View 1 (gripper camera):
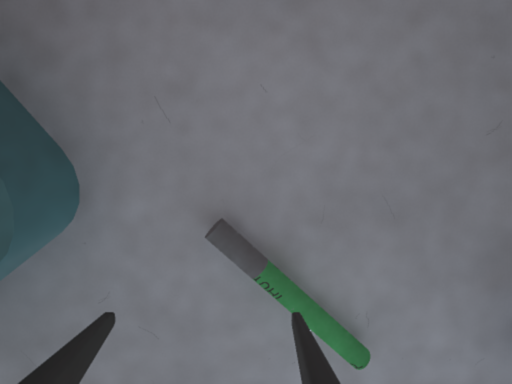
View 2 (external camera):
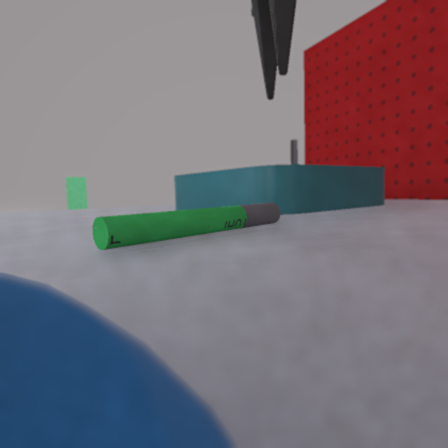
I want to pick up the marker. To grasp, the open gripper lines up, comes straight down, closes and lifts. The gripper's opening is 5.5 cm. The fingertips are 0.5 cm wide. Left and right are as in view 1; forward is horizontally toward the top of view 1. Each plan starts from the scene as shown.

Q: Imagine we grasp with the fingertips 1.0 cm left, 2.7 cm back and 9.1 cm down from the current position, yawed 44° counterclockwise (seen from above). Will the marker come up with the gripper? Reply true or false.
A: true

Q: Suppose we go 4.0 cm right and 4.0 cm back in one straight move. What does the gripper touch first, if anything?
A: Nothing

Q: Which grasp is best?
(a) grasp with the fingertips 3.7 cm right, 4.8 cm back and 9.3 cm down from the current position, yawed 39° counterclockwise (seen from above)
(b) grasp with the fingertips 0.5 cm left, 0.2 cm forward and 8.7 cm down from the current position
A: (a)

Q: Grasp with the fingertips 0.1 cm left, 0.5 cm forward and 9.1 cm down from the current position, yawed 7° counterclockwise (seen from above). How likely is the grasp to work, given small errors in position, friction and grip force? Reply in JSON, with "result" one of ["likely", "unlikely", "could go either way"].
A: {"result": "unlikely"}

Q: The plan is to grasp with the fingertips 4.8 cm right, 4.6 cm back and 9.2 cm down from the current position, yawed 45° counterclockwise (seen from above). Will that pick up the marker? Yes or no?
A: Yes

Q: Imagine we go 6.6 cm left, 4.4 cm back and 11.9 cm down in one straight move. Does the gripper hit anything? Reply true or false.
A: true

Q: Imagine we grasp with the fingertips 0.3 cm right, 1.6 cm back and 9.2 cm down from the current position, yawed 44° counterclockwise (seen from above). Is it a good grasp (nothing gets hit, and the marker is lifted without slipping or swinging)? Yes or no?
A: Yes

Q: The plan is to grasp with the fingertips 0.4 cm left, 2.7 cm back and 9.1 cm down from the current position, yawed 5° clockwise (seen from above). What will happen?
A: A finger hits the marker on the way in.

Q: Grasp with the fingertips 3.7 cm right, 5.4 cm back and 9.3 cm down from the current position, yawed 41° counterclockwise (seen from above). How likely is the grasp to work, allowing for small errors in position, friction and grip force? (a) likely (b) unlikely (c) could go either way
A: a

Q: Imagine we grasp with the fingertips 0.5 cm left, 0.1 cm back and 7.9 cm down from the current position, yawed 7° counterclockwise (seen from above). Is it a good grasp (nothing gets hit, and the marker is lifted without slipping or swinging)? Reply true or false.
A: false

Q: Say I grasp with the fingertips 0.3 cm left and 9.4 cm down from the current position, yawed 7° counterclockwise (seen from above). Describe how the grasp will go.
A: It slips out as the fingers close.

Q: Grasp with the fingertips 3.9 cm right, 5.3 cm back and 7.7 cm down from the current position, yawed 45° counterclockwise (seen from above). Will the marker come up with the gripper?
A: No.

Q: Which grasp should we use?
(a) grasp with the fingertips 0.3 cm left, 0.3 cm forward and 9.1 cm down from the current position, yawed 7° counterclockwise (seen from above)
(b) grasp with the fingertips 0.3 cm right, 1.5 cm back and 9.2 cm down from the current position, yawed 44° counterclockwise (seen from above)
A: (b)

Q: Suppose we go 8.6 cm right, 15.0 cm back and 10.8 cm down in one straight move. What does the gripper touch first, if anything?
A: The table
